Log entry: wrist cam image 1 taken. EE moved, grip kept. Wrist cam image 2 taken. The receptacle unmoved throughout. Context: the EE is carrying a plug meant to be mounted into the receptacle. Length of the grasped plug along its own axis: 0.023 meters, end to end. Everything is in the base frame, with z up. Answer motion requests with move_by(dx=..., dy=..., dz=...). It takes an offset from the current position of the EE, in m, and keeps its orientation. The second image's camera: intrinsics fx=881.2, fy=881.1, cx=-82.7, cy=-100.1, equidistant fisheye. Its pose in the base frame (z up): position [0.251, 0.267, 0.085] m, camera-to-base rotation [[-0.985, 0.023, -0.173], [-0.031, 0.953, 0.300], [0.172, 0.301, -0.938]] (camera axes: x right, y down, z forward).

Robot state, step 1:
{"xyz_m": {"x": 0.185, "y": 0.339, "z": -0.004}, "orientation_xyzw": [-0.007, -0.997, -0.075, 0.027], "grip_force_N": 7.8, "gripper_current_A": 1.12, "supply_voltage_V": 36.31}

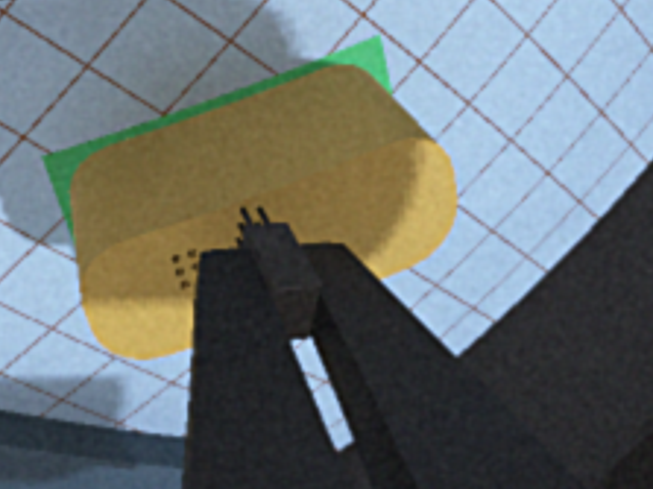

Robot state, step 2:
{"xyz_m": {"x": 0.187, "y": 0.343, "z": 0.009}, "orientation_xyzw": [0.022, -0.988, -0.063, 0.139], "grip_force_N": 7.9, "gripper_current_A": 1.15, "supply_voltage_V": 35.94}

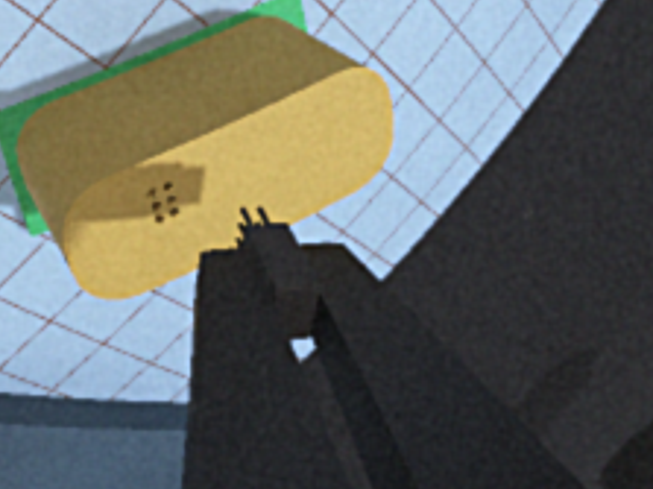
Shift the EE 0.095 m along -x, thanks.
move_by(dx=-0.095, dy=0.000, dz=0.000)
